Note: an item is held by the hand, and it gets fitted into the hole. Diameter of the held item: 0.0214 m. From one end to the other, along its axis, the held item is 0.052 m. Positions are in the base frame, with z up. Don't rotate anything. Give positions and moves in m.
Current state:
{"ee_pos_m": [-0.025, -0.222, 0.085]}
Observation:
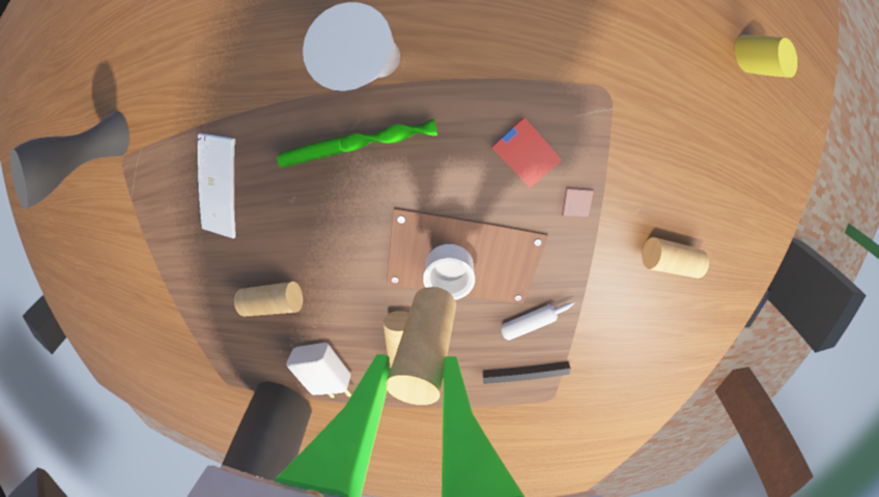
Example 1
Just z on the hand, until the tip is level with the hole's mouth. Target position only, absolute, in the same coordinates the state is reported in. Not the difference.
[-0.025, -0.222, 0.058]
